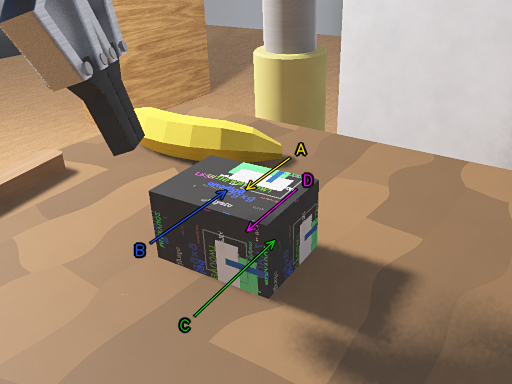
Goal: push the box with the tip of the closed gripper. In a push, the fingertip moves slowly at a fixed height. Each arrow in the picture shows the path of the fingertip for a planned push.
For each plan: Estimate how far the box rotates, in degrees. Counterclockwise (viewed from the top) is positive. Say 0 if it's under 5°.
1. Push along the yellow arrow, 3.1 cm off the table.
0
